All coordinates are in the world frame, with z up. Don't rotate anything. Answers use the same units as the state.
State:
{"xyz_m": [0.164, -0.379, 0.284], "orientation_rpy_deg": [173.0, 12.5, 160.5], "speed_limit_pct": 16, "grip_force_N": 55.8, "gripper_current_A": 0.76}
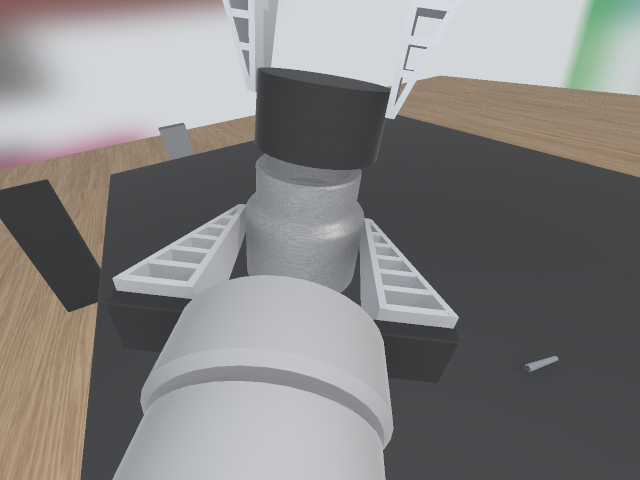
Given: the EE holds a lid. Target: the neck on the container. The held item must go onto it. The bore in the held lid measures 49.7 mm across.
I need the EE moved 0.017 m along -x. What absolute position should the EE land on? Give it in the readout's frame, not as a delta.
[0.147, -0.379, 0.284]
